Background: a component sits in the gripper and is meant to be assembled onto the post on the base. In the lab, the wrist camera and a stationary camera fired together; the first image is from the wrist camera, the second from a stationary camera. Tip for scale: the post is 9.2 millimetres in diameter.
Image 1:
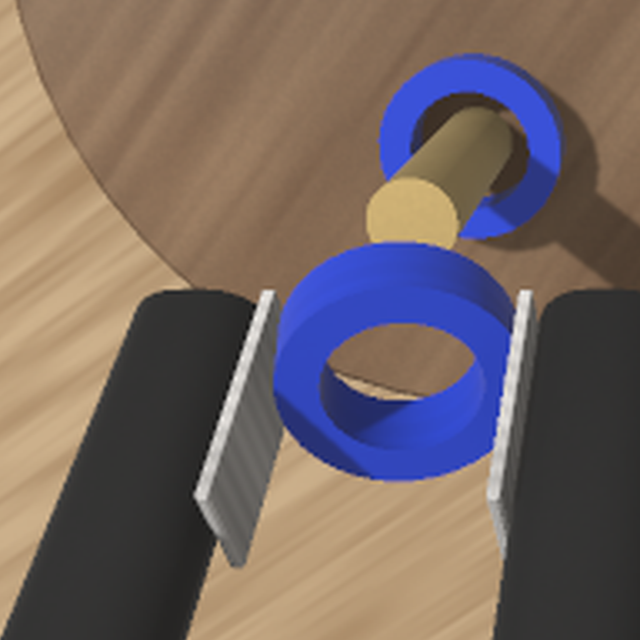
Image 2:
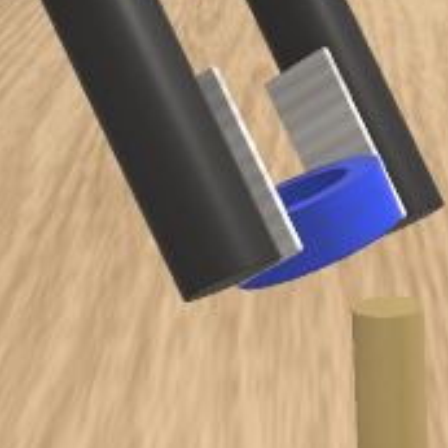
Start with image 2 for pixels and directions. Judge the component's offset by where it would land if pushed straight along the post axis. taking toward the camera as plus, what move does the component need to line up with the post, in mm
+6.4 mm
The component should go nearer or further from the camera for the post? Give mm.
Nearer, 6.4 mm.
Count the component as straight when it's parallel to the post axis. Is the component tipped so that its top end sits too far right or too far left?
left
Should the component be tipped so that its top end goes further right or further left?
right
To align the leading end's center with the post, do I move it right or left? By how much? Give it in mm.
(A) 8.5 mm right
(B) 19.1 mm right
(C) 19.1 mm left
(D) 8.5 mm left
A
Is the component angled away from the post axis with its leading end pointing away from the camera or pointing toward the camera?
Toward
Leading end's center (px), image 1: x=401, y=340
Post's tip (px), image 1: x=412, y=222
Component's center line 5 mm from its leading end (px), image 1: x=402, y=369
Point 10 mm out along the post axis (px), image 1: x=393, y=245
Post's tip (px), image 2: x=387, y=306
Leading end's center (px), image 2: x=319, y=249
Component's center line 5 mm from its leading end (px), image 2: x=303, y=214
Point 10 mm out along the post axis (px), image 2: x=384, y=230
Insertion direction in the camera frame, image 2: [0.02, 0.96, 0.28]
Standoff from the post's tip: 6.1 mm
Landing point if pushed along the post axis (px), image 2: x=321, y=295
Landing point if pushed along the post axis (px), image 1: x=412, y=322
